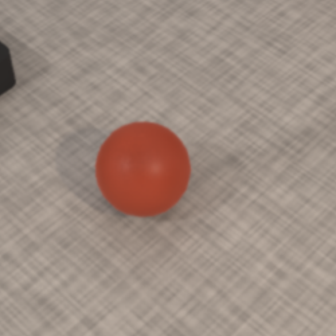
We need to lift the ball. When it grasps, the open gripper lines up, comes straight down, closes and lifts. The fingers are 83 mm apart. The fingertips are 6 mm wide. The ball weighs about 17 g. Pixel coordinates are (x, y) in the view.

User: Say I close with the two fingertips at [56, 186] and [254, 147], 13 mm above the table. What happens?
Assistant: It's held firmly, and lifts cleanly.
